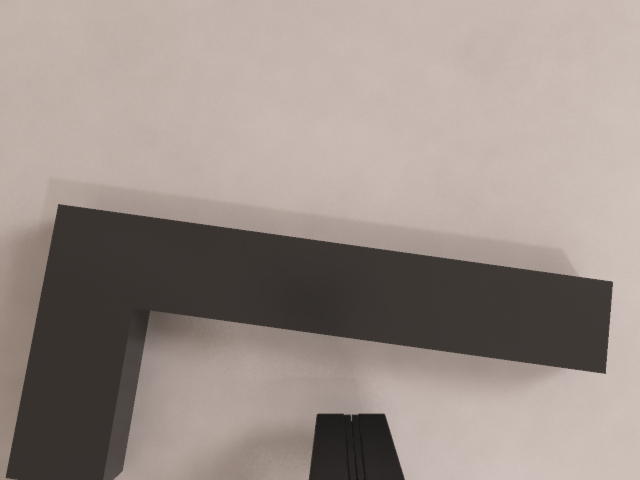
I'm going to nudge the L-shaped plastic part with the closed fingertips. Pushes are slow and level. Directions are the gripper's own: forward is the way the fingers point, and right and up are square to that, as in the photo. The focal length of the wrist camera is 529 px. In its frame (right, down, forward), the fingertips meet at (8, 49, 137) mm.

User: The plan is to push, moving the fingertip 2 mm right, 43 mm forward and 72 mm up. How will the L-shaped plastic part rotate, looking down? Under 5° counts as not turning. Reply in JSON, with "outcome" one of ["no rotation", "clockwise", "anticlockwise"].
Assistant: {"outcome": "anticlockwise"}

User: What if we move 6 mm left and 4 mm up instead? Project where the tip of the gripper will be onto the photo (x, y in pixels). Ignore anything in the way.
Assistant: (325, 420)

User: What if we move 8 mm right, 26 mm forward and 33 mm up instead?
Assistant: (375, 270)
